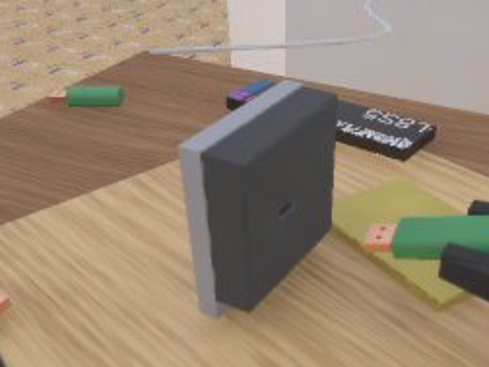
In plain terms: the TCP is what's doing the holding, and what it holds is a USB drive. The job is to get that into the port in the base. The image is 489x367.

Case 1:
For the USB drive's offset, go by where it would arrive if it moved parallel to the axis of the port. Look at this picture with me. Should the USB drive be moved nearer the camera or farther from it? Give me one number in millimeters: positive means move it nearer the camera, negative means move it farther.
+4 mm
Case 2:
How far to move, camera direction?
4 mm toward the camera.
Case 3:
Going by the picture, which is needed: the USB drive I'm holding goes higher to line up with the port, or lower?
higher
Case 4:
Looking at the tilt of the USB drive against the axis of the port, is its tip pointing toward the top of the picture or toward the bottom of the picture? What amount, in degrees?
Down, 16°
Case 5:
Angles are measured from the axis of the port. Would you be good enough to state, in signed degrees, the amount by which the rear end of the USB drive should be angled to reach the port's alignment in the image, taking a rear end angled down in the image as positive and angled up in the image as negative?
+16°
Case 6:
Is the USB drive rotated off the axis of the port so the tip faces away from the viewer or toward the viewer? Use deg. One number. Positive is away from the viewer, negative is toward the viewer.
3
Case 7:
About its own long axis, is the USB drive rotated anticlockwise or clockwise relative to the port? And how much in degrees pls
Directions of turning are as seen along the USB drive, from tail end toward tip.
Hard to tell from this view: probably between 6° clockwise and 23° anticlockwise. A closer look or another angle would help.
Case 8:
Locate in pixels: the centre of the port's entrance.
(287, 209)
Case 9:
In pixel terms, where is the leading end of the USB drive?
(367, 238)
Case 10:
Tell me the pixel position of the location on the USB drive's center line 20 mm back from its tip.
(419, 237)
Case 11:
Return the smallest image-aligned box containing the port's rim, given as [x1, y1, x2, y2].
[279, 197, 295, 222]
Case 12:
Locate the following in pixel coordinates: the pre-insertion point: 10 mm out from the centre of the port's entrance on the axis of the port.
(309, 216)
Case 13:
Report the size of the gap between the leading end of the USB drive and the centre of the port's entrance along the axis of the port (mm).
34 mm
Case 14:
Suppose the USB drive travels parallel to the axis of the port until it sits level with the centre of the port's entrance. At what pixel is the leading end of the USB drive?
(290, 214)
